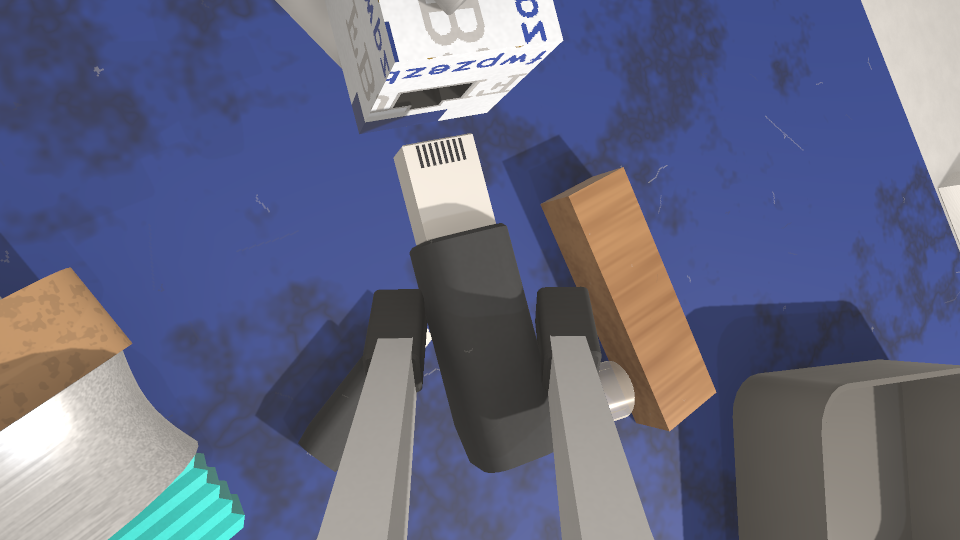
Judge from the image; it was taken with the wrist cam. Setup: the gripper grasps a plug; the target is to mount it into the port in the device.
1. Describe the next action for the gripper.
Shift the plug 2 mm to the right. Then guide it straight in.
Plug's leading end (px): [432, 144]
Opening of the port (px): [432, 95]
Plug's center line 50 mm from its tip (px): [512, 450]
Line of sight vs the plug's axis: 78 degrees
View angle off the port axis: 74 degrees
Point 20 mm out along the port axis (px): [464, 217]
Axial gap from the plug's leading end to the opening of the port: 8 mm
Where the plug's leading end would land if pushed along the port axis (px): [420, 98]
